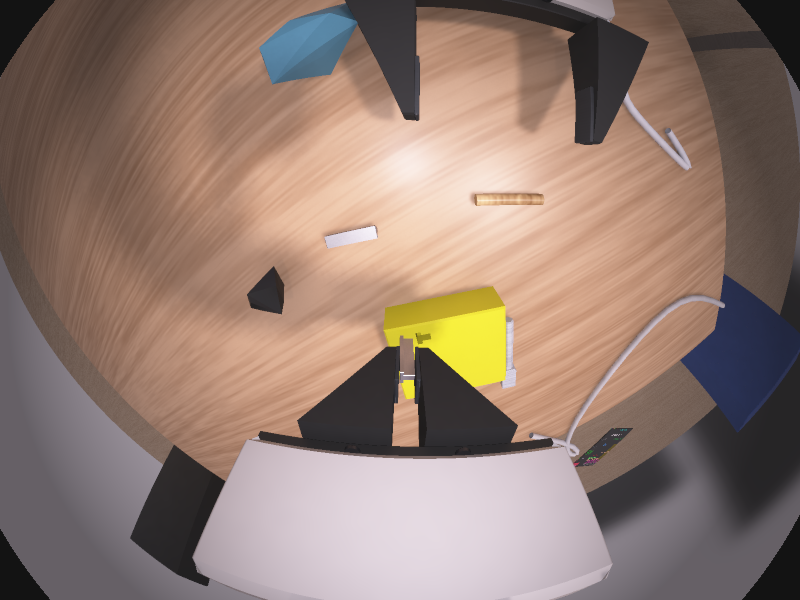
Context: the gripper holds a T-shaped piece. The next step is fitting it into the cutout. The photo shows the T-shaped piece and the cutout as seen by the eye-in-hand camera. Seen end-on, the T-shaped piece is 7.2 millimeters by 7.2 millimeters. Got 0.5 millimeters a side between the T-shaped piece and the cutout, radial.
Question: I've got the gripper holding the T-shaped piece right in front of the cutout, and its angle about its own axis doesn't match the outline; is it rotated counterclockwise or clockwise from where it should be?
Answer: It's rotated 14° clockwise from where it should be.

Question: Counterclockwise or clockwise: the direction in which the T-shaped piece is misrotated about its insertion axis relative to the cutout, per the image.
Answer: clockwise

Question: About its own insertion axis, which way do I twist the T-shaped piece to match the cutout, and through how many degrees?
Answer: Counterclockwise, through 14 degrees.

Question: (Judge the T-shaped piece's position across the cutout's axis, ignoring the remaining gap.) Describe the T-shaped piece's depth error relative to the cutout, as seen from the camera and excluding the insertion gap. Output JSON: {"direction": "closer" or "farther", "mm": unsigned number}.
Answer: {"direction": "closer", "mm": 3.1}

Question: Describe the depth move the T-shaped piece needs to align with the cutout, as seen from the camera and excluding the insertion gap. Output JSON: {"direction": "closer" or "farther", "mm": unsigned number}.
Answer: {"direction": "farther", "mm": 3.1}

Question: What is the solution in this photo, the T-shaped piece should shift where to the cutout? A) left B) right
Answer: B
